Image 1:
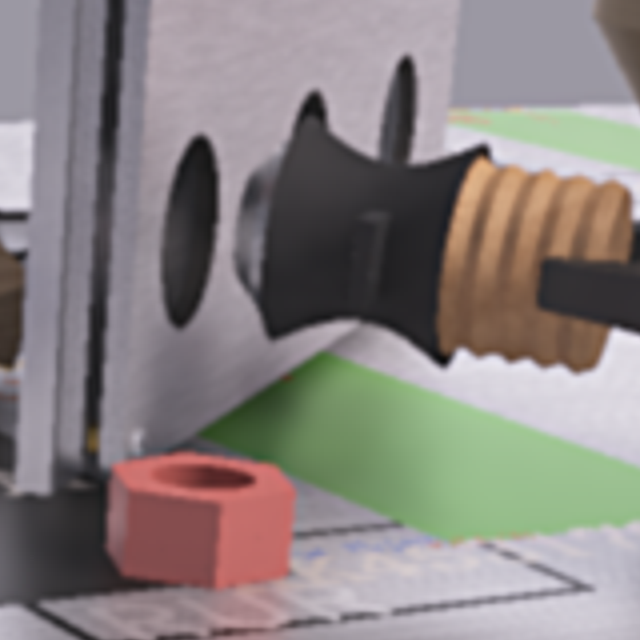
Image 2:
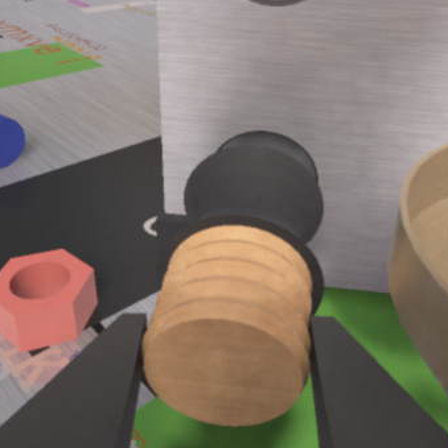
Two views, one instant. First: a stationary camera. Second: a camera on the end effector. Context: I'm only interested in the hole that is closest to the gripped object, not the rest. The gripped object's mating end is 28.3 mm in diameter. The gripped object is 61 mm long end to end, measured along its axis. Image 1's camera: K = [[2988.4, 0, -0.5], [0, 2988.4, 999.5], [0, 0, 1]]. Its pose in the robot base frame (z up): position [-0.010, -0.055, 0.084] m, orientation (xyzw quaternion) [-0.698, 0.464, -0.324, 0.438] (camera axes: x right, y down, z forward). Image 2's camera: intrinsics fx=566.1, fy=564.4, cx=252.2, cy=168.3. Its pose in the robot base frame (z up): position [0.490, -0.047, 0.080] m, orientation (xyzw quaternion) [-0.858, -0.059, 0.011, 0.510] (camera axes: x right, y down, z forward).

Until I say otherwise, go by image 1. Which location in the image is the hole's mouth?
(191, 232)
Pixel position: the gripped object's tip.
(250, 223)
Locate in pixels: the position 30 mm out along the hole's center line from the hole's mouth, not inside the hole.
(363, 251)
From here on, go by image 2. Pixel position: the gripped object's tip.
(255, 191)
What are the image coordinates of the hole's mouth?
(262, 181)
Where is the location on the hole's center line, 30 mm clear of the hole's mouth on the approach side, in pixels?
(250, 241)
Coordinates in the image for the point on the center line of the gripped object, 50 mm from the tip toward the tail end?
(230, 330)
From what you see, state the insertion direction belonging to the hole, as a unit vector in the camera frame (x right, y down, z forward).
[0.11, -0.47, 0.87]
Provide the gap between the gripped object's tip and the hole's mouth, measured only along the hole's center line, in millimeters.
10 mm
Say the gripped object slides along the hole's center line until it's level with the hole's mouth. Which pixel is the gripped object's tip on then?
(259, 172)
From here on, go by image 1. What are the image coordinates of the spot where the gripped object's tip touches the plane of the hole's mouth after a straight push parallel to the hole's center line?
(190, 216)
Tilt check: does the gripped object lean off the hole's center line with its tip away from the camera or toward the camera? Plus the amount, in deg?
Toward, 1°
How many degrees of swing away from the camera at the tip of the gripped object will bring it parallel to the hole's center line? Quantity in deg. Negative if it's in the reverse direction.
1
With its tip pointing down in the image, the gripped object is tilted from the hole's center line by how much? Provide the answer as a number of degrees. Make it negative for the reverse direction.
-3
